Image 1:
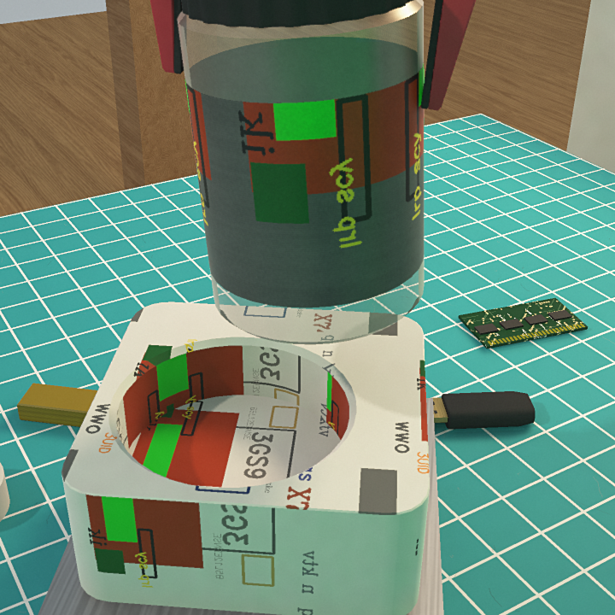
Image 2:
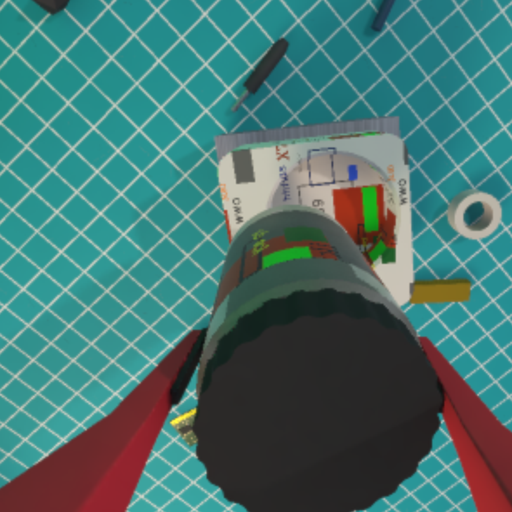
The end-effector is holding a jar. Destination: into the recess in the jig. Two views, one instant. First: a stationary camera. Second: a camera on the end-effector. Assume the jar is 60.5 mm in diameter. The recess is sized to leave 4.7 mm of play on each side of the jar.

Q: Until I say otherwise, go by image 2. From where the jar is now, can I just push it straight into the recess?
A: Not yet. Tilt the jar's tail end 4° to the left, pivoting on its leading end. Move the jar 24.9 mm to the right and 9.3 mm toward the viewer. Then guide it straight in.
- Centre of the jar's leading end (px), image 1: [318, 292]
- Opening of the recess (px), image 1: [233, 403]
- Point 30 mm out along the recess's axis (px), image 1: [230, 318]
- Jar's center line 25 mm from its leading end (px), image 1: [313, 213]
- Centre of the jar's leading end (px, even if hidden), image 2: [291, 267]
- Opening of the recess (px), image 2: [333, 219]
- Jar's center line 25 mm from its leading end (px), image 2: [296, 291]
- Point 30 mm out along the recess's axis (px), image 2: [340, 236]
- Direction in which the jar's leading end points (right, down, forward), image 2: [-0.13, -0.25, 0.96]
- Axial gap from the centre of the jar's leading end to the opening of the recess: 33.7 mm
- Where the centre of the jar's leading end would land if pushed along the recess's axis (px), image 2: [291, 243]
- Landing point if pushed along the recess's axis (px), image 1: [317, 387]
